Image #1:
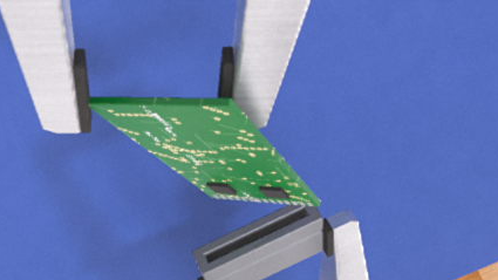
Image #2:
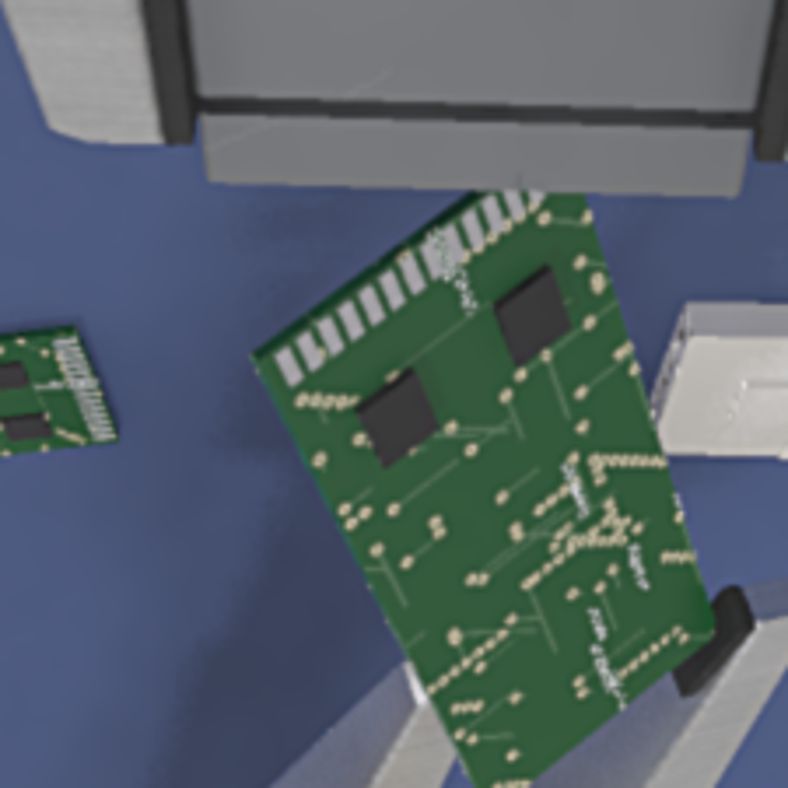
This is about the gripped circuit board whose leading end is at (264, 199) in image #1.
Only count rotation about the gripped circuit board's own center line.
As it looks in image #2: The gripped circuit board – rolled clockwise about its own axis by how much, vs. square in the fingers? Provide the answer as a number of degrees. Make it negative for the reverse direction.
-12
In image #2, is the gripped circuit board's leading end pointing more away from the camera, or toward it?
Toward
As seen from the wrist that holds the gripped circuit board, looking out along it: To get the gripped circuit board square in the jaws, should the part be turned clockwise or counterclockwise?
Counterclockwise
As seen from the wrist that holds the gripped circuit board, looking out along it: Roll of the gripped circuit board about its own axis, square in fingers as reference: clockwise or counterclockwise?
Clockwise
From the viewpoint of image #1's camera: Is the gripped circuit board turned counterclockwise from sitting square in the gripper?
No
